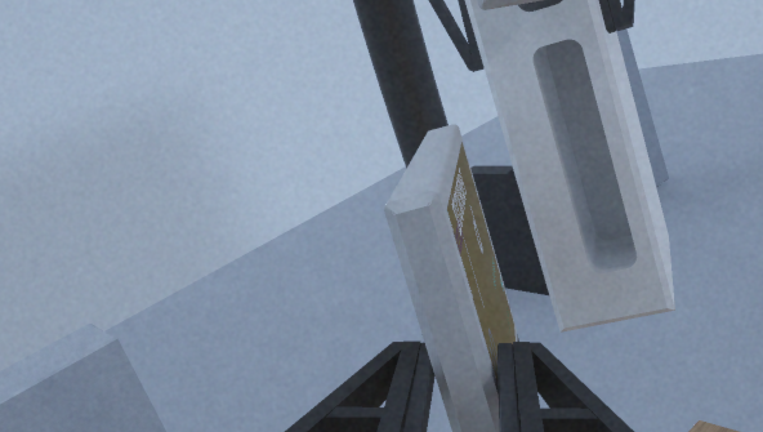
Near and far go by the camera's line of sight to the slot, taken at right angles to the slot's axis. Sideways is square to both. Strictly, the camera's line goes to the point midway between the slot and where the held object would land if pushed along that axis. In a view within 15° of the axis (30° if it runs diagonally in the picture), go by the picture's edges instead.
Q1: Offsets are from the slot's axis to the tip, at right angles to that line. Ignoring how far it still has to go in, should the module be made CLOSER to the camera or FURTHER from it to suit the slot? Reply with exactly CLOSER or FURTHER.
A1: CLOSER
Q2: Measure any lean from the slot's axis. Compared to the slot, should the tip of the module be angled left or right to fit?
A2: Right.
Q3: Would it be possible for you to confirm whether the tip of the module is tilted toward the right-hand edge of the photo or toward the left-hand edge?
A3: It is tilted toward the left-hand edge.
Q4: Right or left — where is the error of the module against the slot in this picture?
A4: Left
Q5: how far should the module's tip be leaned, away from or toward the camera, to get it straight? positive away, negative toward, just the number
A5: -8°
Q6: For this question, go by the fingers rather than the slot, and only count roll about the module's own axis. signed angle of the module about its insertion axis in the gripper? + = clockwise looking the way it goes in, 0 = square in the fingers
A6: -16°
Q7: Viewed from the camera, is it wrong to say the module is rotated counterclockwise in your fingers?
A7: No
